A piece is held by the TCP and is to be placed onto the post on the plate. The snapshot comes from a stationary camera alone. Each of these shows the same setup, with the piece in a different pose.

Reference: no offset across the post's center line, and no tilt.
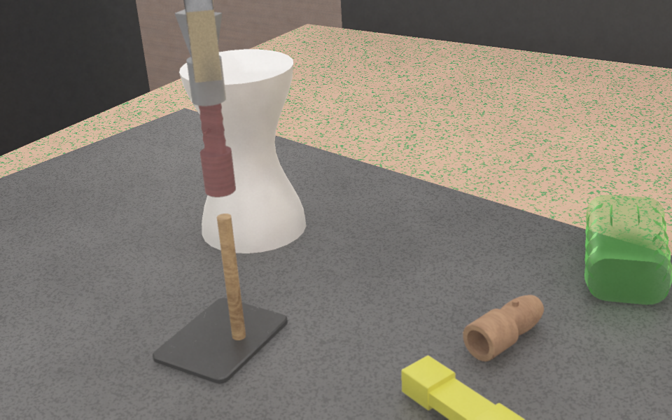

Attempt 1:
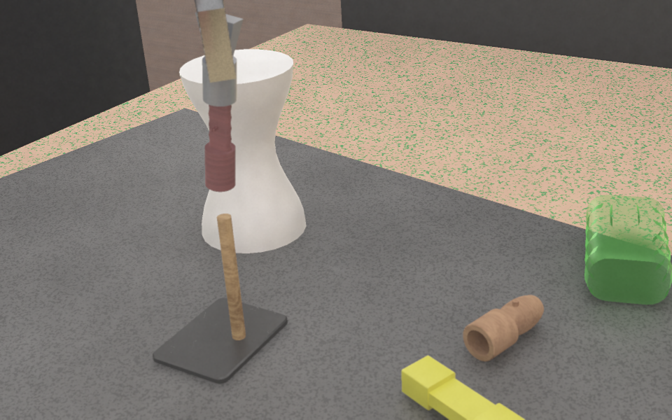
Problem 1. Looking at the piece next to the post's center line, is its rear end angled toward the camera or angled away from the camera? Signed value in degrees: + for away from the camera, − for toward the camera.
-7
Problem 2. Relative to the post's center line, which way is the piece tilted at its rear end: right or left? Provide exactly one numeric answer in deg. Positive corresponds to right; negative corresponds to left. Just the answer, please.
6
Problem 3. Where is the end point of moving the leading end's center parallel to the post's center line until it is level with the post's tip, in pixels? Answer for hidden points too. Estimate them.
(223, 208)

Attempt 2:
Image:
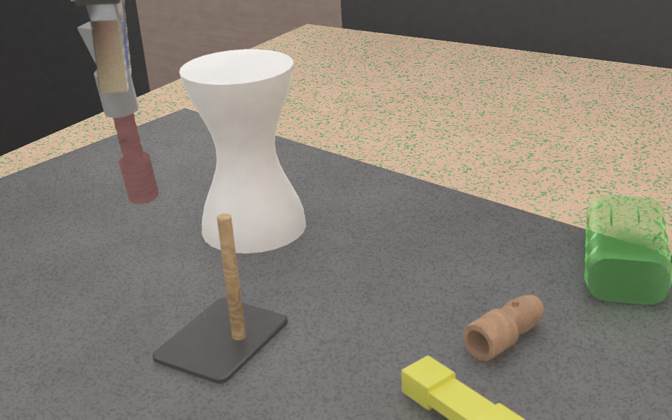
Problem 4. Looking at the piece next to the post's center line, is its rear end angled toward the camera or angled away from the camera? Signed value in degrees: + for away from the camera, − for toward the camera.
-4
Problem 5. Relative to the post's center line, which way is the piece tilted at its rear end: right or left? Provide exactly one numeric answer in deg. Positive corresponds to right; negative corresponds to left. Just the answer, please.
-4
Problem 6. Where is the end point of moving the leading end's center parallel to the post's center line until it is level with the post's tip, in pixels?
(147, 218)

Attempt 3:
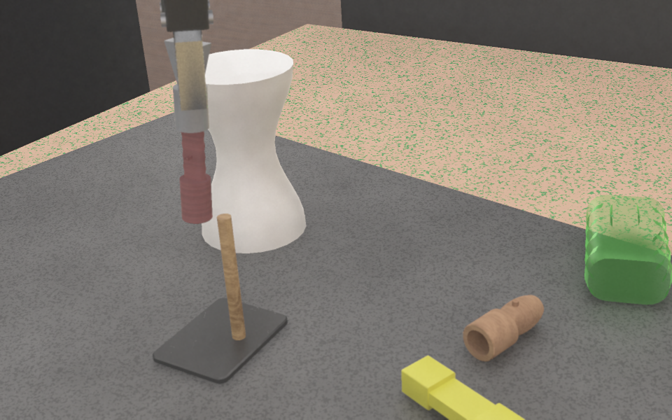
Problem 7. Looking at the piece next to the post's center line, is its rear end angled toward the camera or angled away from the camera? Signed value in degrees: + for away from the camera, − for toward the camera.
2
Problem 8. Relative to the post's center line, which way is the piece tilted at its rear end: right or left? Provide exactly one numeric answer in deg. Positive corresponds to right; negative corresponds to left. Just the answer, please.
4
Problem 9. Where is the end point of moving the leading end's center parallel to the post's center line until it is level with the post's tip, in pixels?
(197, 220)
